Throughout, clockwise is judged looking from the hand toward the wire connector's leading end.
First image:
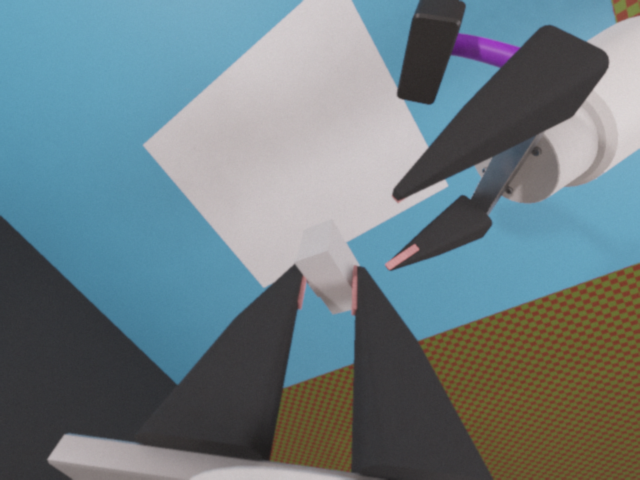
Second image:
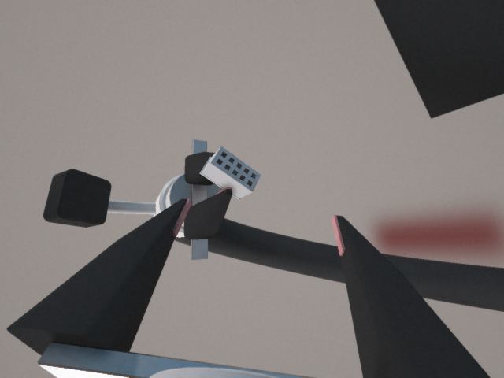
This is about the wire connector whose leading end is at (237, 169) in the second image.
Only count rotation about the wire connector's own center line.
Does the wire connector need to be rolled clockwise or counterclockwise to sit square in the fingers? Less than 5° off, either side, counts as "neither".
clockwise
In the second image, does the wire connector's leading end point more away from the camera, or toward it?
toward
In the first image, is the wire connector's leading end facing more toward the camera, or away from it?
away
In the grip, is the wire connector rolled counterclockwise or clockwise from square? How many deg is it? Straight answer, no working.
31° counterclockwise
